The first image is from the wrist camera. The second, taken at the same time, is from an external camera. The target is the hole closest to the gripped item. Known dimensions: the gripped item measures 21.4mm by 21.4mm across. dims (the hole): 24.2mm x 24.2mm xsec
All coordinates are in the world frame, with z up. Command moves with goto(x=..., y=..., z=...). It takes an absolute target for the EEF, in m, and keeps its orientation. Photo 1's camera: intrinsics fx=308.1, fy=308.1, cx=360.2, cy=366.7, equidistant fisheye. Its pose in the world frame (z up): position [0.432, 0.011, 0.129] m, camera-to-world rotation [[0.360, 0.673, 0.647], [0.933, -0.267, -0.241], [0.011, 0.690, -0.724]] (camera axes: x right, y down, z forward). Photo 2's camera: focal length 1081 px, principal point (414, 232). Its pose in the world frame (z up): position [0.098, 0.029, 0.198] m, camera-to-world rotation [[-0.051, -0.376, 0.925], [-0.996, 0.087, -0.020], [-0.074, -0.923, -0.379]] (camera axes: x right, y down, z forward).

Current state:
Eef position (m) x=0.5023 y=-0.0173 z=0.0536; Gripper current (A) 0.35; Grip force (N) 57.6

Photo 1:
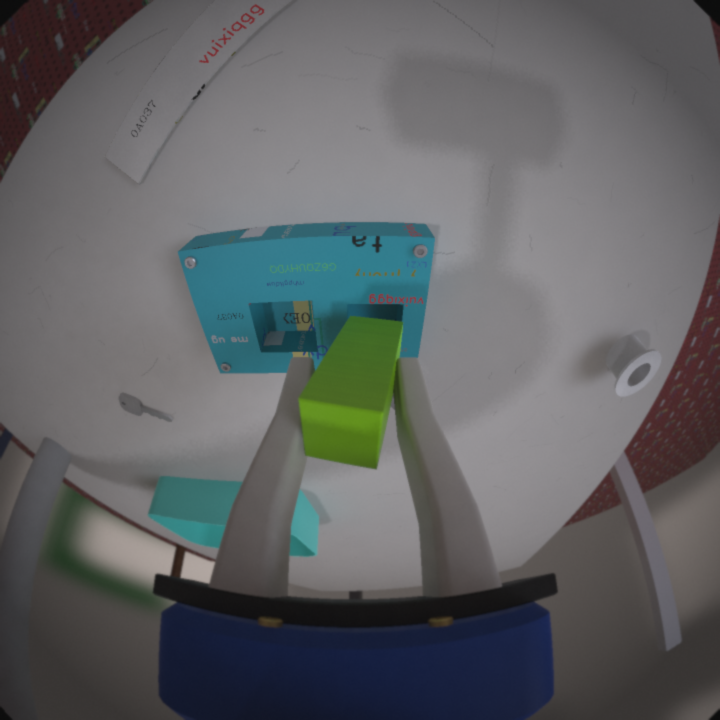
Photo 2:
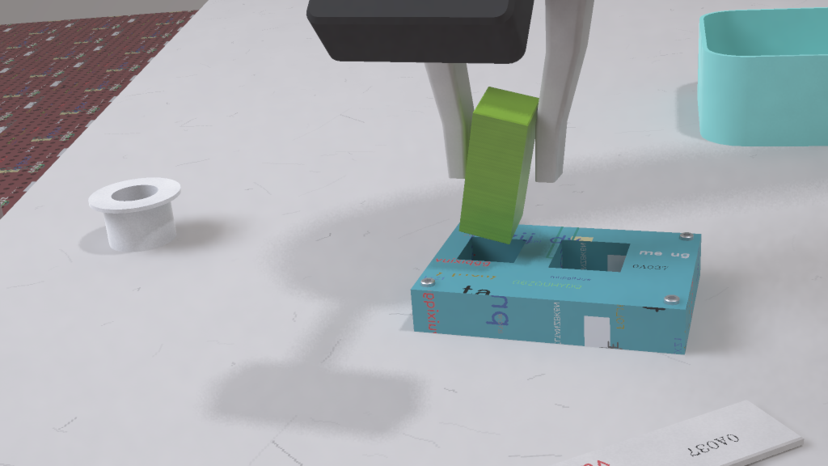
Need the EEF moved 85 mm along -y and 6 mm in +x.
goto(x=0.5083, y=-0.1023, z=0.0536)
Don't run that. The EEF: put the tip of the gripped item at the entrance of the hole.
goto(x=0.5034, y=-0.0173, z=0.0417)
